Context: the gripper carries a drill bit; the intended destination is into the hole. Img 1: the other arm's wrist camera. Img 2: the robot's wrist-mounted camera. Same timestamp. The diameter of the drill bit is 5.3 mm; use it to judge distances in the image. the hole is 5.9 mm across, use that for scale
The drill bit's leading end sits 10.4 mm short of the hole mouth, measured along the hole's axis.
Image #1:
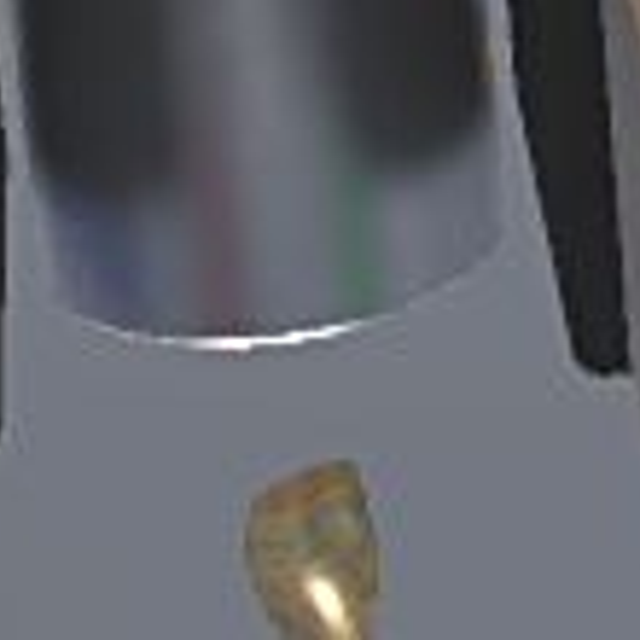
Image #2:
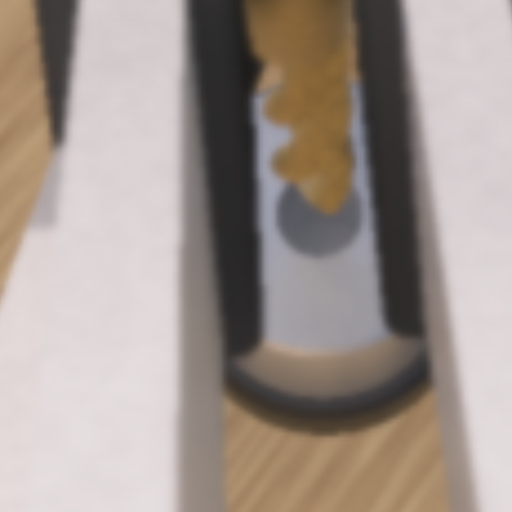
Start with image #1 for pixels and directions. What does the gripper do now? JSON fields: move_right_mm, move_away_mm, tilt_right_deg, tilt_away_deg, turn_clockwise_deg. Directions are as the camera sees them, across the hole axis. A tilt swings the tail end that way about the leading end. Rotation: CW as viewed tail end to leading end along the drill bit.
{"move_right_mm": 0.0, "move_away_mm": -0.1, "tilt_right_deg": 0, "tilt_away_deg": 0, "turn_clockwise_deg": 0}
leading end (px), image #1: (302, 487)
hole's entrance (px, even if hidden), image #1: (276, 242)
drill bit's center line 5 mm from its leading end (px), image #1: (316, 603)
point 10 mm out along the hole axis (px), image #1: (302, 478)
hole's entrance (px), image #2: (319, 212)
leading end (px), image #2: (314, 177)
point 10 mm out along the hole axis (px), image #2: (315, 178)
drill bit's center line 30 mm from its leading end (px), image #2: (302, 47)
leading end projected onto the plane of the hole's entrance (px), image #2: (318, 213)
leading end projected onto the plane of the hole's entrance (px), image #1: (275, 242)

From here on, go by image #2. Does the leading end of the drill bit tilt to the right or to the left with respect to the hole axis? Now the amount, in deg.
0°
